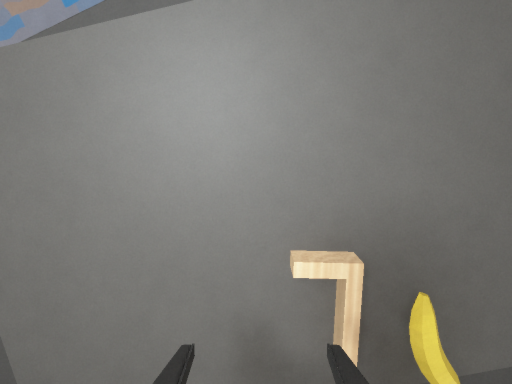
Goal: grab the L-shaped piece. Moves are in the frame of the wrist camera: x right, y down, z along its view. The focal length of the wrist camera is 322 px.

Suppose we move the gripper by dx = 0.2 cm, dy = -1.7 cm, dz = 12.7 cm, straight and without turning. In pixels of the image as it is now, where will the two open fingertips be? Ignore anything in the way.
(222, 263) and (298, 263)

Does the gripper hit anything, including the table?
Yes
